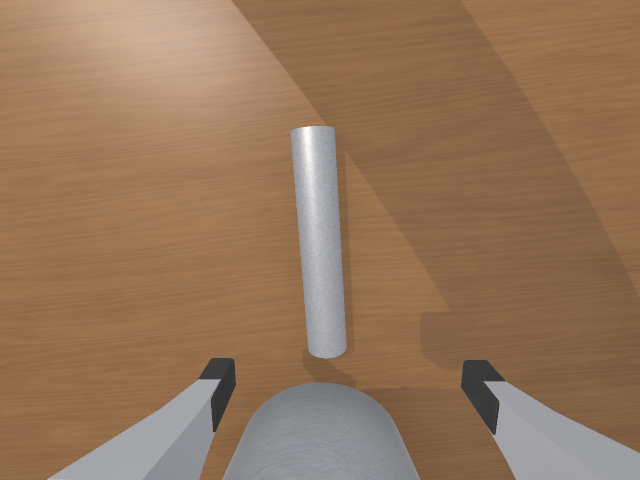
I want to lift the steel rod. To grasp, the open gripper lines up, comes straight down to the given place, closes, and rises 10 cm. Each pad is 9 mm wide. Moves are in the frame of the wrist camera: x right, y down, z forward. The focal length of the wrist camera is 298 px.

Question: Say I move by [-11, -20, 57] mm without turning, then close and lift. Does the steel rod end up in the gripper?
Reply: Yes.

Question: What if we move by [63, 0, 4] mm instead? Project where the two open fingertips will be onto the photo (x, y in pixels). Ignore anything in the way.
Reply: [401, 367] and [620, 369]

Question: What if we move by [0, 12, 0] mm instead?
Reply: [235, 405] and [461, 407]

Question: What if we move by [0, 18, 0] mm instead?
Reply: [235, 420] and [461, 422]
